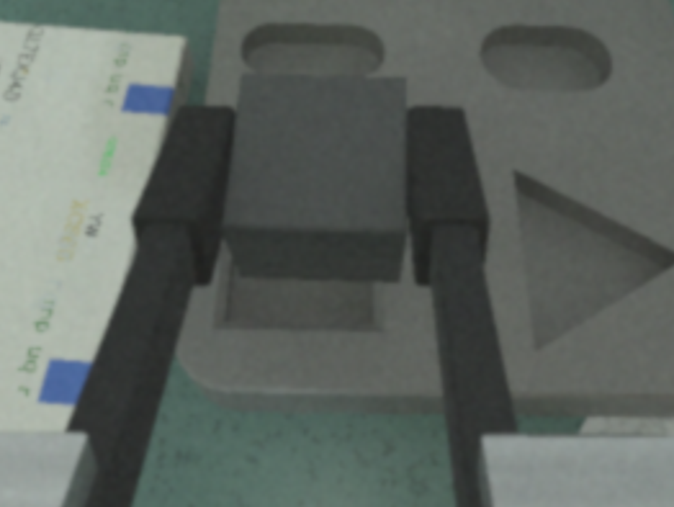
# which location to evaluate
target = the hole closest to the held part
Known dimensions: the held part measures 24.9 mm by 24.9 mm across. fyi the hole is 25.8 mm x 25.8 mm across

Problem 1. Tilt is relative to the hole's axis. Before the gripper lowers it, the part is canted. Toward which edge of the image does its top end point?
Left

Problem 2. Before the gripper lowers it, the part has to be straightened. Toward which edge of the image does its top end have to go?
Right

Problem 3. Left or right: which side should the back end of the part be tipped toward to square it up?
Right

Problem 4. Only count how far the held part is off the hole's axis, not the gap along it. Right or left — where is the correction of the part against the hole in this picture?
Left

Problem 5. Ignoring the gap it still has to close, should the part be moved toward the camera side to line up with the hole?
Yes
